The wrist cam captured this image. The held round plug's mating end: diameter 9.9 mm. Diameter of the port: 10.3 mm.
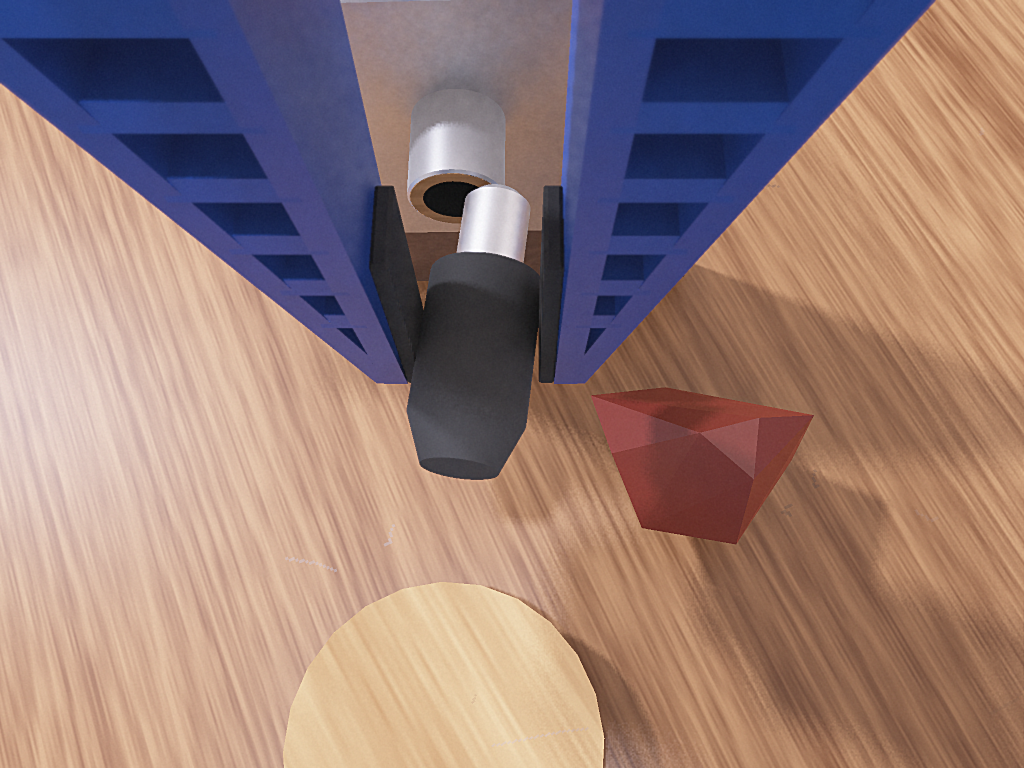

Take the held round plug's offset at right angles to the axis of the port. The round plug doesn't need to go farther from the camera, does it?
Yes, it does.

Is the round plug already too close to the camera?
Yes

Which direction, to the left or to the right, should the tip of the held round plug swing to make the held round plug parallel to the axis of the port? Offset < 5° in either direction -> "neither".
left

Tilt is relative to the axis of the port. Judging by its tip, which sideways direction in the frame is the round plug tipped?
Right
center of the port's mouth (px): (456, 199)
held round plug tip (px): (499, 197)
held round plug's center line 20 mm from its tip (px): (481, 317)
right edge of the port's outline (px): (488, 200)
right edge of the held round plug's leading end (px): (521, 200)
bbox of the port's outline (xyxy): [423, 181, 488, 216]
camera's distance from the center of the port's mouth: 14.0 cm
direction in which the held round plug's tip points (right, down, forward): [0.12, -0.93, 0.35]
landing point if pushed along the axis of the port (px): (499, 182)
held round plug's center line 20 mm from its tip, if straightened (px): (497, 318)
